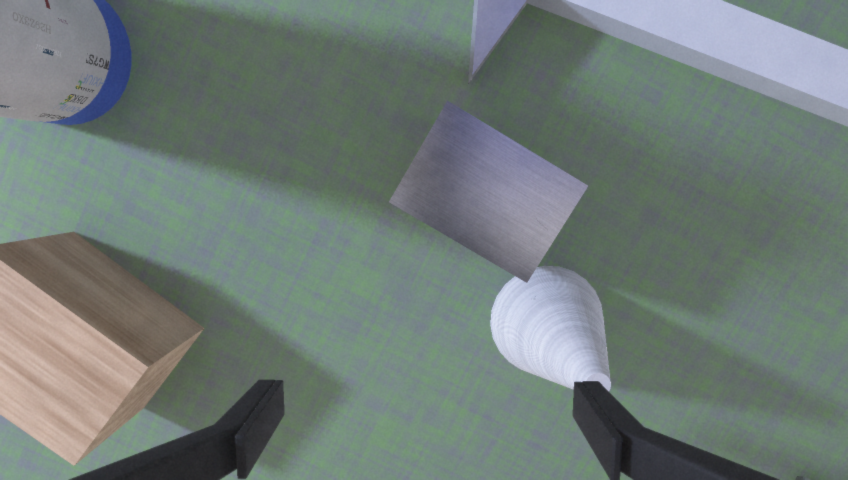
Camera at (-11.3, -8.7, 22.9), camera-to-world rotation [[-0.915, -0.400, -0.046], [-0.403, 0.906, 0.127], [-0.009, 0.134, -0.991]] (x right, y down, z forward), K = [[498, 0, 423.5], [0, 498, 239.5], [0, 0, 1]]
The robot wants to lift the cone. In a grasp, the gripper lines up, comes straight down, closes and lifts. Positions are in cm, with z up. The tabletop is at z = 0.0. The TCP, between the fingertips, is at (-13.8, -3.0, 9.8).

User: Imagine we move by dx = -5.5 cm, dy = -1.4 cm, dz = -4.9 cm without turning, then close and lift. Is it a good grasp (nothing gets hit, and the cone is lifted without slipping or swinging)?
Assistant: Yes.

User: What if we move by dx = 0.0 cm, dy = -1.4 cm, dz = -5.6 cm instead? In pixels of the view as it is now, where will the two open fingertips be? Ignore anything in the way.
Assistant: (339, 300) and (547, 300)

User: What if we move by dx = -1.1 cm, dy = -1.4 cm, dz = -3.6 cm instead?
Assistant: (358, 327) and (589, 328)

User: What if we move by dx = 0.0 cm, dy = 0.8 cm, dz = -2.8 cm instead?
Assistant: (300, 379) and (538, 380)

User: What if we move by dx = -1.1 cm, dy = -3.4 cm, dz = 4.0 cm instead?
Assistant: (340, 358) and (763, 359)
